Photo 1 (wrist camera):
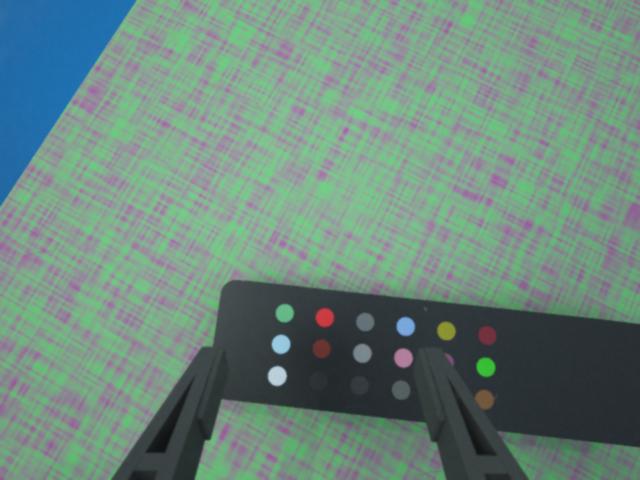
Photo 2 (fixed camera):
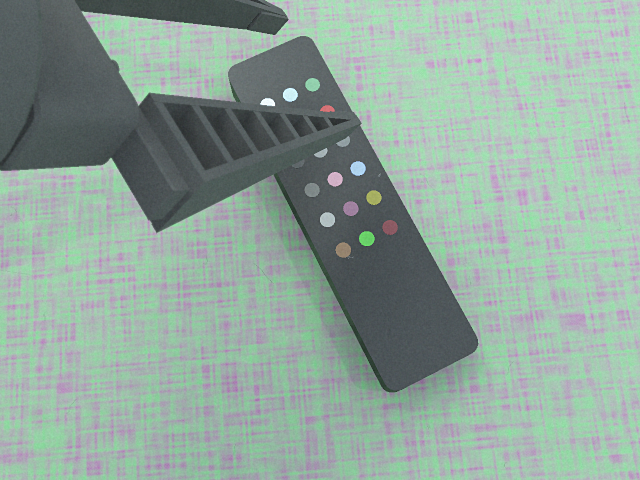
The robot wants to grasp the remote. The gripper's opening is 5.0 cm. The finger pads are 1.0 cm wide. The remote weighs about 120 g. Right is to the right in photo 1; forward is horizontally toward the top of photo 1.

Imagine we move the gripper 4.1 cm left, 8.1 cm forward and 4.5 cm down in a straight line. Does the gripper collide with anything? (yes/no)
no
